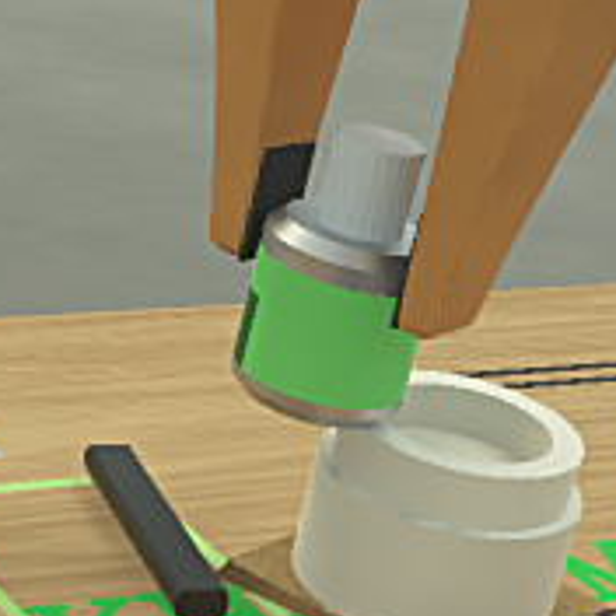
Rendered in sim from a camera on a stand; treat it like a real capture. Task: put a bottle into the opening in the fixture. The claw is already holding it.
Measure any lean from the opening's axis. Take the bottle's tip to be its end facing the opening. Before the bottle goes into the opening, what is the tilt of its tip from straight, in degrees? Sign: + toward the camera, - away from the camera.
+2°

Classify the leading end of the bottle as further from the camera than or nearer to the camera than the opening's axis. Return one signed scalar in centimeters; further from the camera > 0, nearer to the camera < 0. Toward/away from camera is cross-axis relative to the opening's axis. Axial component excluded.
-0.6

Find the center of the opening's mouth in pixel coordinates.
(464, 422)

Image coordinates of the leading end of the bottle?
(312, 396)

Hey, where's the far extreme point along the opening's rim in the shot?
(470, 389)

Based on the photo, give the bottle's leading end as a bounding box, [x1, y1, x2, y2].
[241, 366, 382, 428]

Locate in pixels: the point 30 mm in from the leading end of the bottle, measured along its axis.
(368, 188)

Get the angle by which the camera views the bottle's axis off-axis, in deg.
70 degrees

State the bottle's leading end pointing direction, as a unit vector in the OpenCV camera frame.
[-0.22, 0.85, 0.47]

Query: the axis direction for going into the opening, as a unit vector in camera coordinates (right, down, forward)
[-0.18, 0.84, 0.50]

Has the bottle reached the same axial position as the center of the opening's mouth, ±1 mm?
Yes

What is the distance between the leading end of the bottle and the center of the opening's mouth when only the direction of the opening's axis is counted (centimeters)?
0.1 cm

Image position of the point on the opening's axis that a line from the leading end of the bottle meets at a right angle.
(465, 418)

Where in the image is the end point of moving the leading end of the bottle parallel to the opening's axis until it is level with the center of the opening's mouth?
(311, 401)
